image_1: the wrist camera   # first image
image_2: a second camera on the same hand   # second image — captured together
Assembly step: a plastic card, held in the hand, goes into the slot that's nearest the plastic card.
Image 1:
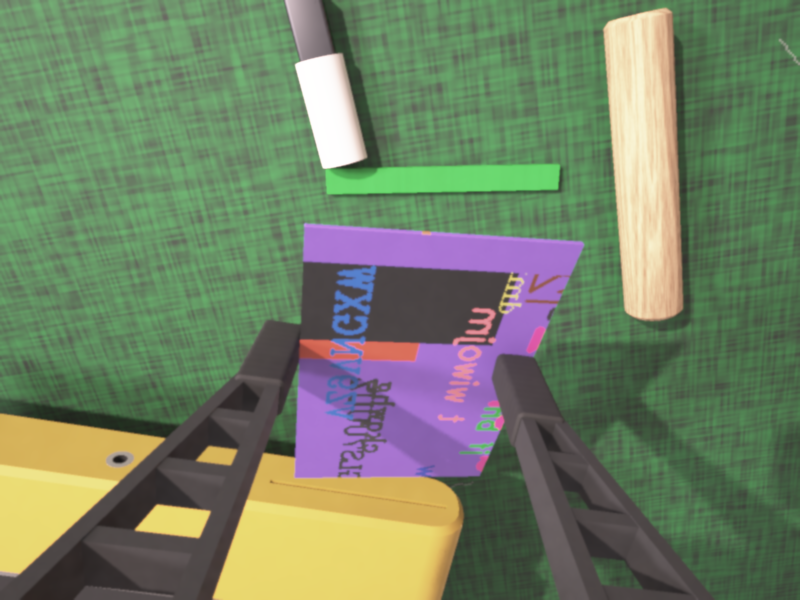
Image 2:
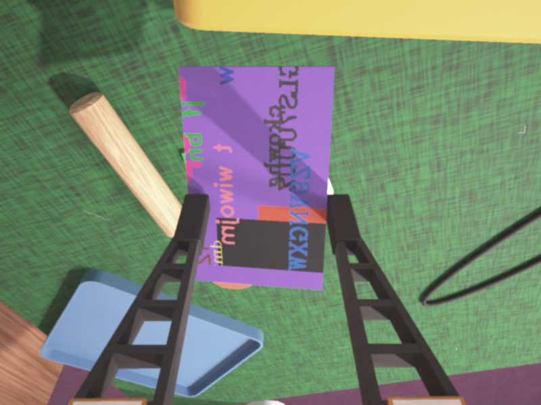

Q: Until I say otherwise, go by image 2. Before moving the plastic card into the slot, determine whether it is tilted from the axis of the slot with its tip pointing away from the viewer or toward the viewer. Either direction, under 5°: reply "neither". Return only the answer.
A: Away
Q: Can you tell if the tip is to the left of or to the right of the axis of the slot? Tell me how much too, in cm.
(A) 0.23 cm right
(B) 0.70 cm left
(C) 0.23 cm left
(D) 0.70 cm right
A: B
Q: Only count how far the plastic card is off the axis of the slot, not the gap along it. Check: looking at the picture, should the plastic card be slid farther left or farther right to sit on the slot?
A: Farther right
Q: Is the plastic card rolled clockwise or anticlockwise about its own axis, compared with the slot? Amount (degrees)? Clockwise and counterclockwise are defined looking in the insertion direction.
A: 8° anticlockwise
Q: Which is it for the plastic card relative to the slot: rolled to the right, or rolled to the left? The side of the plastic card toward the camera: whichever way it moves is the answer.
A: Left
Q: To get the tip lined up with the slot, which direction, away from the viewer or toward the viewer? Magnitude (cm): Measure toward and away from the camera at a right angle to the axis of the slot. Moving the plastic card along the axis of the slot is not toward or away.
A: 0.51 cm away
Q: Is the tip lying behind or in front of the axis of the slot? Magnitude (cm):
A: 0.51 cm in front
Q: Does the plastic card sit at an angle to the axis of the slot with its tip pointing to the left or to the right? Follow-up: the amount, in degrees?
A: 2° left
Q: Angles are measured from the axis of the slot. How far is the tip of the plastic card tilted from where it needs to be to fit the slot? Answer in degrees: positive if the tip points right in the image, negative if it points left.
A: -2°
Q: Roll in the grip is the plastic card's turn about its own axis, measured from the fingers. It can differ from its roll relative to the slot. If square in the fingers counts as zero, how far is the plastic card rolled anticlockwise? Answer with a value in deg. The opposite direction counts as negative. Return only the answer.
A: 8
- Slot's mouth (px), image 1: (359, 494)
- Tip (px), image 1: (389, 476)
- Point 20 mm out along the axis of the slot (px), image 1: (370, 439)
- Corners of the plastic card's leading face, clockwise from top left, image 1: (299, 475), (474, 473), (474, 476), (299, 478)
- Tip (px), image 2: (254, 66)
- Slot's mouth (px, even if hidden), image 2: (276, 24)
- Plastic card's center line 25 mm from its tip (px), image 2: (255, 139)
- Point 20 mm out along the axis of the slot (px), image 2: (273, 82)
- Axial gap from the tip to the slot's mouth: 1.22 cm
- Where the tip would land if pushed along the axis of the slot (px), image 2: (254, 28)
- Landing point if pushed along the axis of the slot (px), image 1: (381, 509)
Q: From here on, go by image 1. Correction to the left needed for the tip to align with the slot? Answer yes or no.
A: Yes
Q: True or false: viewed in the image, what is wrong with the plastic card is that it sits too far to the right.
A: True
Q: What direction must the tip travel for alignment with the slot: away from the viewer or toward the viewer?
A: Away
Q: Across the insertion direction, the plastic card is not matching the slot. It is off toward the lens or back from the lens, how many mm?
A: Toward the lens, 4.3 mm.
